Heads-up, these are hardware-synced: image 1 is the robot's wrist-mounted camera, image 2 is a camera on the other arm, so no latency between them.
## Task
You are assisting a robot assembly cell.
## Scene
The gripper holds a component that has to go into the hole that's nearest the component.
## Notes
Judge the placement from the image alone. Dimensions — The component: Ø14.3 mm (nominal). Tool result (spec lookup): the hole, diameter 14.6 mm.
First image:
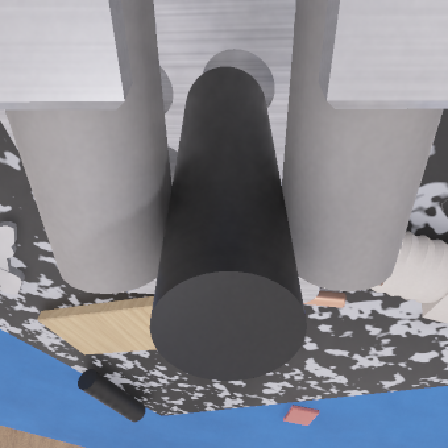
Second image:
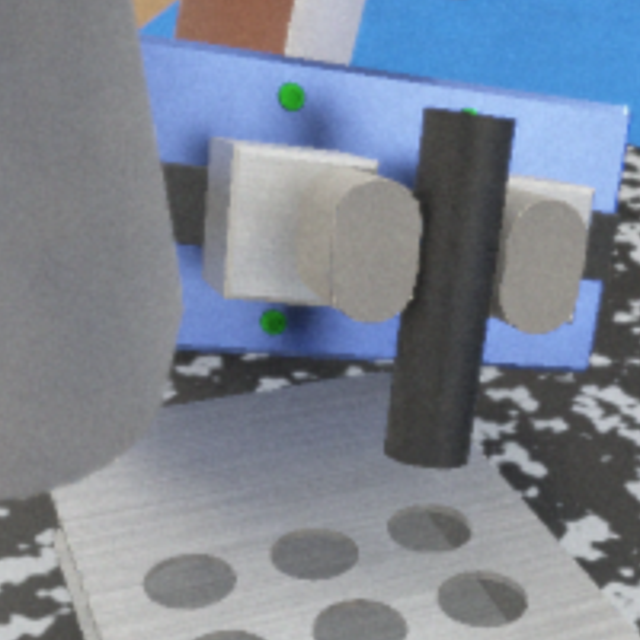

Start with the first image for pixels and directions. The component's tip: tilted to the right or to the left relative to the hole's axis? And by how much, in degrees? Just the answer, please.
6 degrees left

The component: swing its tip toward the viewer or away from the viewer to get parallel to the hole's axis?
toward

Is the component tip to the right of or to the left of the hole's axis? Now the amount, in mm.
1.0 mm left

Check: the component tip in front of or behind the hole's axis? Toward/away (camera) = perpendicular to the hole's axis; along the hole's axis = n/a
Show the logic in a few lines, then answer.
The first image: tip at x=226, y=110, hole at x=238, y=87
The second image: tip at x=426, y=456, hole at x=430, y=527
Let g be the gap along the axis, d the offset away from the first image's camera, and s the offset to the right in the first image
s ≈ -1.0 mm
In the first image it looks 4.2 mm out along the axis: 0.54 g + 0.84 d + 0.01 s = 4.2
In the second image it looks 11.9 mm out along the axis: 0.82 g - 0.58 d + 0.05 s = 11.9
Solving: g = 12.5 mm, d = -3.0 mm
Final answer: in front
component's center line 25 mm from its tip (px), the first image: x=226, y=178
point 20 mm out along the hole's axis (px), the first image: x=220, y=153
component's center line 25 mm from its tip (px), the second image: x=445, y=306
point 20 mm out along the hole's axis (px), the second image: x=434, y=426
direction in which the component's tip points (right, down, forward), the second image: [-0.13, 0.93, 0.34]
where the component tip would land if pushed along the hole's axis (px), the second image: x=423, y=517
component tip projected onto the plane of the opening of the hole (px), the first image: x=237, y=71
